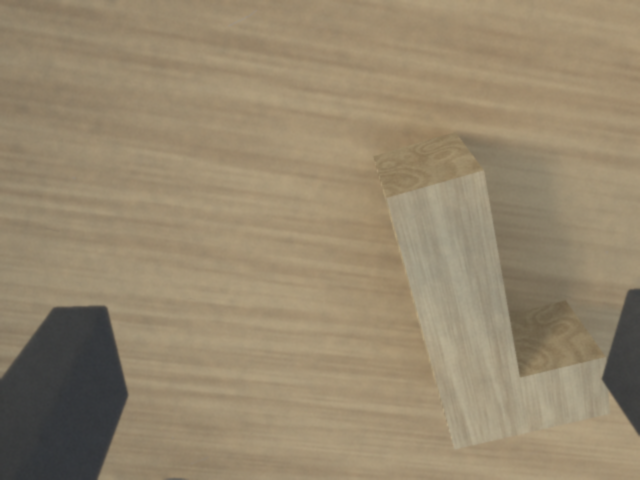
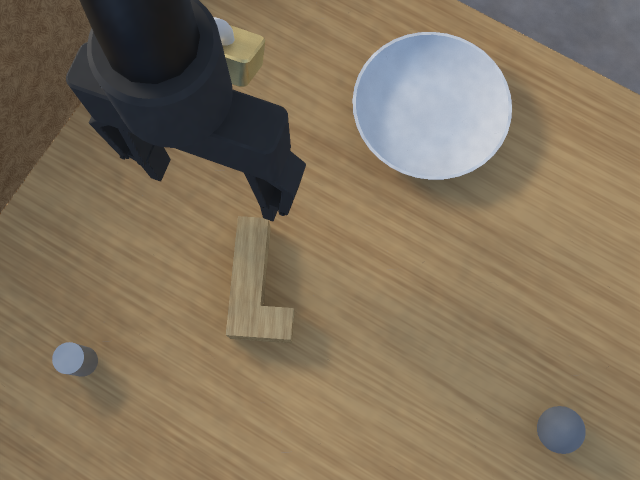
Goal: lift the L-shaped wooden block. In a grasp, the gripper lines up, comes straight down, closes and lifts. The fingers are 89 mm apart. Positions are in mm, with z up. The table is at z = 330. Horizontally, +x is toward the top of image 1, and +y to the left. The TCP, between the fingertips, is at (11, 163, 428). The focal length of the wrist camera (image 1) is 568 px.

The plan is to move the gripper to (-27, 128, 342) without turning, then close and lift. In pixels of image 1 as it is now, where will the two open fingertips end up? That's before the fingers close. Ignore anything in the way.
(310, 272) and (566, 264)

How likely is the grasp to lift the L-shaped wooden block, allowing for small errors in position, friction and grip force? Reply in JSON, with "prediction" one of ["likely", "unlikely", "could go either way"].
{"prediction": "likely"}
